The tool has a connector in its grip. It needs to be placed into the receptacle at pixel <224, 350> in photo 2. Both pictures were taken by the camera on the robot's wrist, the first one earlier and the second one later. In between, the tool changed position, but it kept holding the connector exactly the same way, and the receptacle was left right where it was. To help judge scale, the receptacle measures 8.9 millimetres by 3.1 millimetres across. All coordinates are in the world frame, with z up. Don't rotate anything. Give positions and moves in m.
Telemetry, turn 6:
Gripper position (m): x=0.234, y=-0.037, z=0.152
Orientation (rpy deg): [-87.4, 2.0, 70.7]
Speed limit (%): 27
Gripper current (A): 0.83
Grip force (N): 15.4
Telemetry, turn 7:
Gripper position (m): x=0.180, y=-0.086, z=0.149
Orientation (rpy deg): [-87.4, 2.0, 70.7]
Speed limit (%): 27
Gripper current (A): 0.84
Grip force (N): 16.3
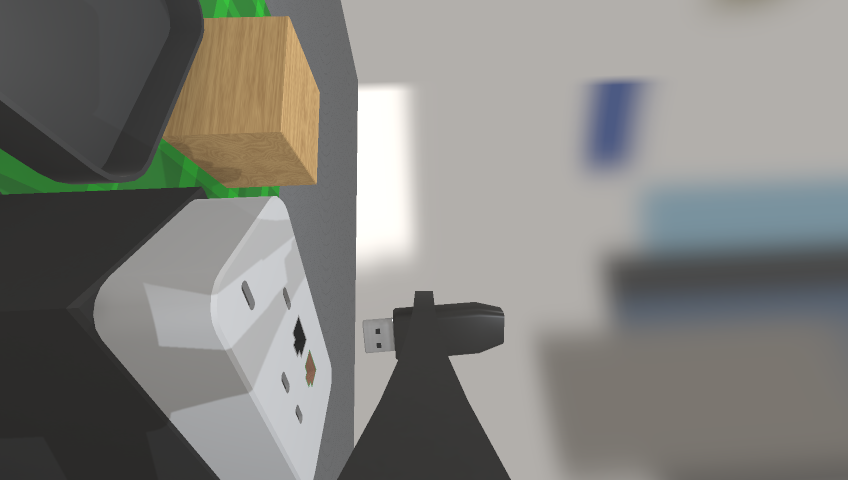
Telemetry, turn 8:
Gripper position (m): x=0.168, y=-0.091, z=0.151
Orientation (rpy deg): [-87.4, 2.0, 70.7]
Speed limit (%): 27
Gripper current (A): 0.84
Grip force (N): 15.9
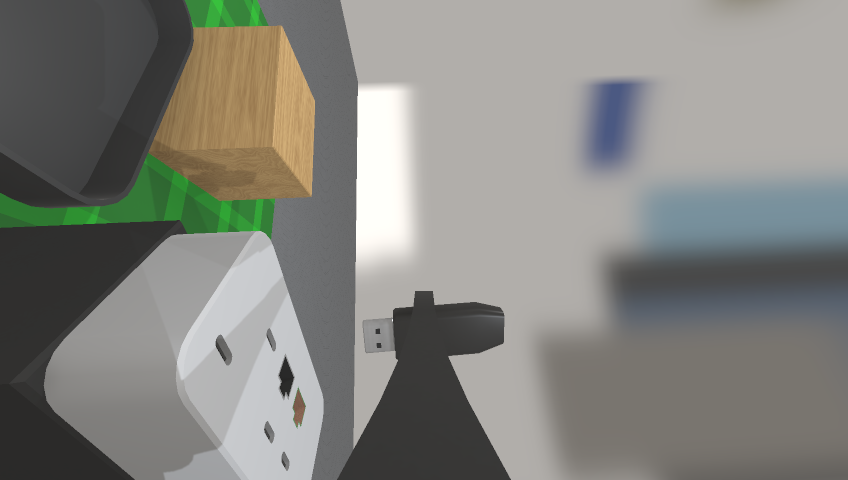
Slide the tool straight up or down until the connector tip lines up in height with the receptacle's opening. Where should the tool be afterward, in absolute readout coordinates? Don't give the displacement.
x=0.168, y=-0.091, z=0.120

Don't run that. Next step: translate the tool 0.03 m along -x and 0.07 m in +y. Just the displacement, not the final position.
x=-0.030, y=0.070, z=0.000

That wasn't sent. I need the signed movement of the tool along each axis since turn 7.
x=-0.012, y=-0.005, z=0.002
